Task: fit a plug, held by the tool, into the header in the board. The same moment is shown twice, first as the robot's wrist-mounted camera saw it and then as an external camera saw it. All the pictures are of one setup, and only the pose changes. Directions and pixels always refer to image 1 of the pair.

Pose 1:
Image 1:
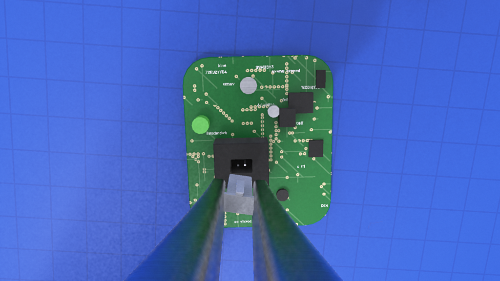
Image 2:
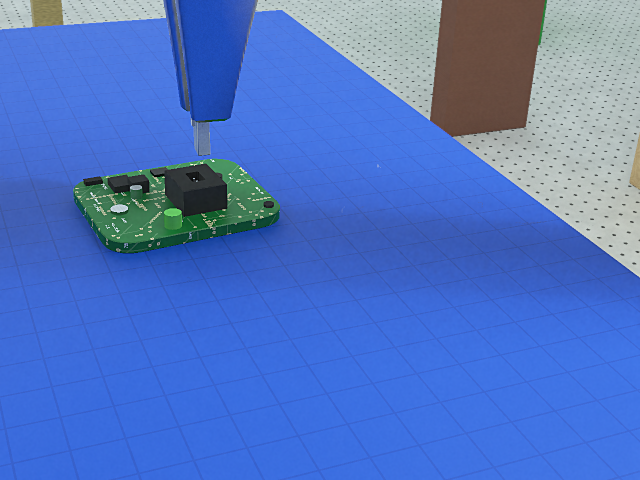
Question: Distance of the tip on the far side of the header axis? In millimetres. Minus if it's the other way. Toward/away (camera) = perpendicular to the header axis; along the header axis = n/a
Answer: 3.3
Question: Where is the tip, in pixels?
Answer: [239, 181]
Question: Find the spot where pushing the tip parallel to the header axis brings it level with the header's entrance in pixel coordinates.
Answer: [240, 173]

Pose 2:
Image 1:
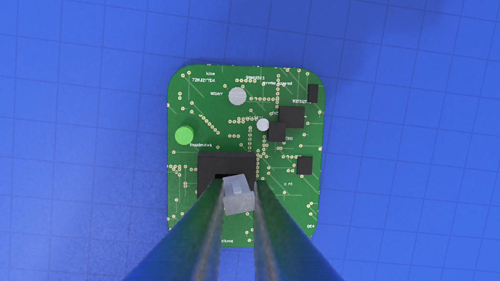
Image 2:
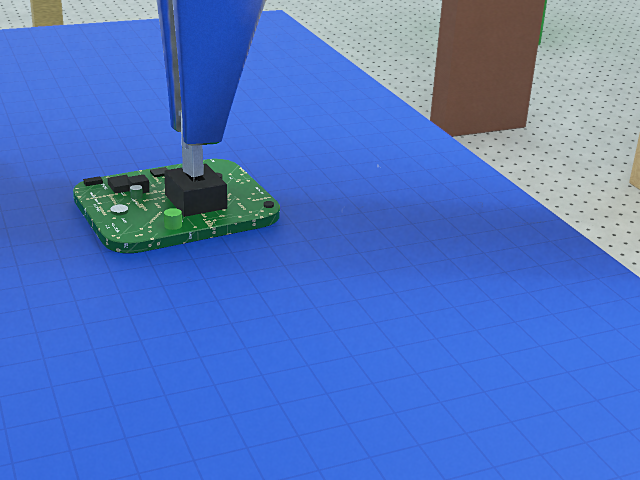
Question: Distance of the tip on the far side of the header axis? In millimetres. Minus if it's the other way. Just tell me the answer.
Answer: 0.6
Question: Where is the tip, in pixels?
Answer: [234, 182]
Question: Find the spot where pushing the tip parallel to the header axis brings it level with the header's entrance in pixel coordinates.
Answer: [234, 181]
